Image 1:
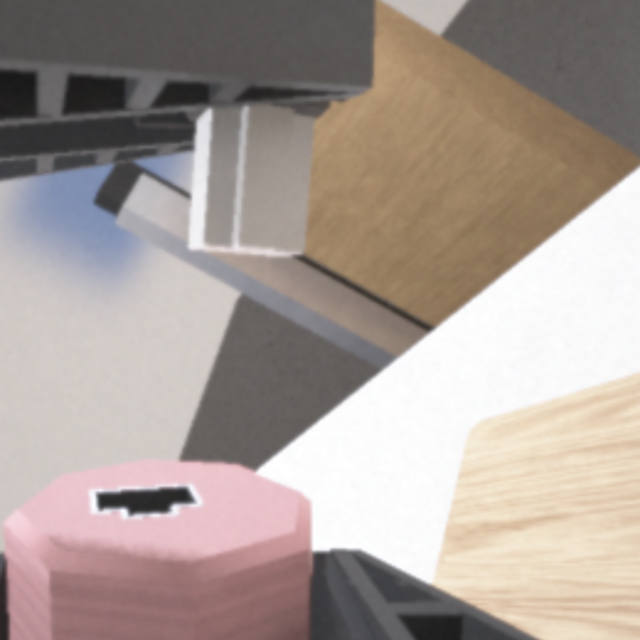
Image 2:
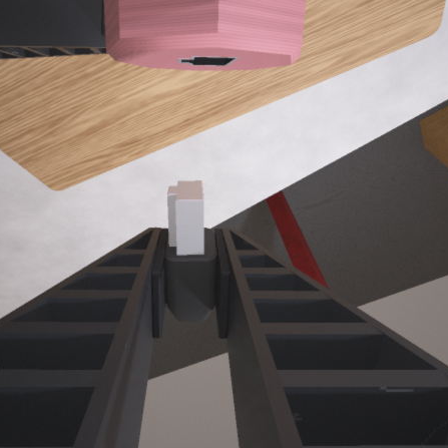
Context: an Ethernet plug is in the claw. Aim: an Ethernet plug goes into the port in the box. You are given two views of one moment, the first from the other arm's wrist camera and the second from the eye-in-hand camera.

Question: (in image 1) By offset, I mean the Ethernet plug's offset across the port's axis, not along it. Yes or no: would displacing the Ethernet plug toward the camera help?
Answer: No
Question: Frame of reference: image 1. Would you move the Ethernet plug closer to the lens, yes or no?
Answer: No
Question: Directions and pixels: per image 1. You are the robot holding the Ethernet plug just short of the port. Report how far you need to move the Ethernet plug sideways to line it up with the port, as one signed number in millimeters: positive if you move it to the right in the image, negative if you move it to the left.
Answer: -12 mm
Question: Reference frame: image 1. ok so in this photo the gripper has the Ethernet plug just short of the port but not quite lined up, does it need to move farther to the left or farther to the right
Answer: farther to the left
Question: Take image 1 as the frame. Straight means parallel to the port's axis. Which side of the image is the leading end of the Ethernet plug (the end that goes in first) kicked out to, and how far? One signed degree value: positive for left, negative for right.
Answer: 5°
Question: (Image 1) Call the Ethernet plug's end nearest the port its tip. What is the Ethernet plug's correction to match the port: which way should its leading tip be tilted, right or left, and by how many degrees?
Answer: Right, 5 degrees
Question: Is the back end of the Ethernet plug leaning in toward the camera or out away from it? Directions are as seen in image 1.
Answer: away
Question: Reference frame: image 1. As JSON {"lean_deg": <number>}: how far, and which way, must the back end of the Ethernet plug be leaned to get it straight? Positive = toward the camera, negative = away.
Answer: {"lean_deg": 2}
